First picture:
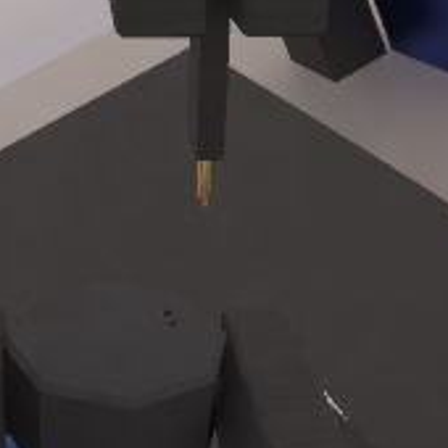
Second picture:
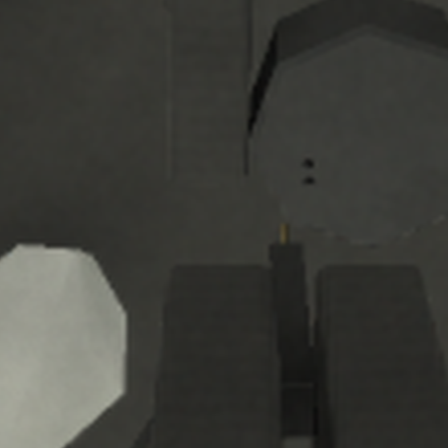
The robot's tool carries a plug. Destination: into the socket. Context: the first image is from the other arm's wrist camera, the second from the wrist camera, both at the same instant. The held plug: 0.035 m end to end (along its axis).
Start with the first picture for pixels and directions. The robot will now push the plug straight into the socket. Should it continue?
Not yet. Tilt the plug's tail end 3 deg to the far side, pivoting on its tip. Move the plug 3 mm left and 1 mm to the far side. Then guide it straight in.
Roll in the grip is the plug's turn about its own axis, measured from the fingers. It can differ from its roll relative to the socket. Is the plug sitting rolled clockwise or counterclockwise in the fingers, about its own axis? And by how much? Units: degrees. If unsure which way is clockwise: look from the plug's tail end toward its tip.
Can't tell exactly from this view: probably between 20 deg clockwise and 17 deg counterclockwise. A closer look or another angle would help.
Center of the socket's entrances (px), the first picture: [169, 317]
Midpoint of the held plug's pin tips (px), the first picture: [202, 200]
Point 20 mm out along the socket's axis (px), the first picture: [178, 186]
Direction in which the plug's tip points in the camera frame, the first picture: [0.01, 0.93, 0.36]
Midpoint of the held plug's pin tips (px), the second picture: [284, 237]
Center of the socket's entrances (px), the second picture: [308, 172]
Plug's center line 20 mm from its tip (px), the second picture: [291, 328]
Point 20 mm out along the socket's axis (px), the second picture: [311, 254]
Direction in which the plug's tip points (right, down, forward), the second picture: [0.00, -0.26, 0.96]
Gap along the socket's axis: 19 mm
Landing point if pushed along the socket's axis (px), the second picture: [285, 161]
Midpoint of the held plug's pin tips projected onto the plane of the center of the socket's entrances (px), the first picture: [192, 322]
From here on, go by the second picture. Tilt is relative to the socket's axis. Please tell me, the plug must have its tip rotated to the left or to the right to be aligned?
To the right.
